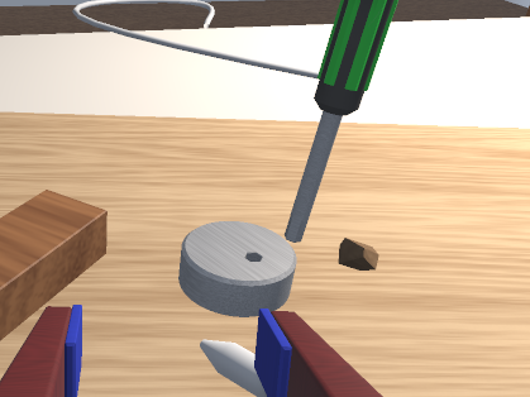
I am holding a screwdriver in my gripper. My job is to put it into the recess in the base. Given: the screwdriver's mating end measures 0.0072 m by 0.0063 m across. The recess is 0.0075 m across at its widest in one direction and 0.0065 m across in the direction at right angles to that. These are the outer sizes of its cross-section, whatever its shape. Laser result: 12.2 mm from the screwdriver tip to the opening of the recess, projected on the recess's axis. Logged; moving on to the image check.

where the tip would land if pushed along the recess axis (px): (287, 264)

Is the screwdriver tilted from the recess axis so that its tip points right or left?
left

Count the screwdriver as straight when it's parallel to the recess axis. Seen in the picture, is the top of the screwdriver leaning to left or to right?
right

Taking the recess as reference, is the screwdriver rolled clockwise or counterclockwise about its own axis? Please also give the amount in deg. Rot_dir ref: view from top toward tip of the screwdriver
Can't tell exactly from this view: somewhere between 14 degrees counterclockwise and 46 degrees counterclockwise. I'd look again from closer, or from another side.
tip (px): (292, 239)
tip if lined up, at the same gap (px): (257, 232)
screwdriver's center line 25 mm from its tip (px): (310, 181)
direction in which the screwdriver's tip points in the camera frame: [-0.18, 0.87, 0.46]
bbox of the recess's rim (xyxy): [244, 252, 261, 261]
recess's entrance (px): (253, 256)
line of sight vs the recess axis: 57 degrees

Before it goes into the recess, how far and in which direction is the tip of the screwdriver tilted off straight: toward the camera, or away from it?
8° toward the camera

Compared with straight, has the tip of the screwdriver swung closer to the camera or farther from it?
closer
